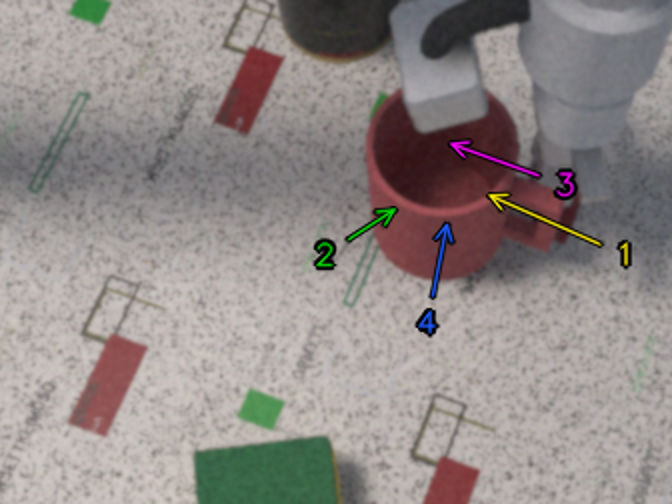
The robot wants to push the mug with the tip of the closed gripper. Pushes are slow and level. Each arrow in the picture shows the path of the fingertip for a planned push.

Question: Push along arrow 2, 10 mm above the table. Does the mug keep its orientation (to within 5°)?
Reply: No.
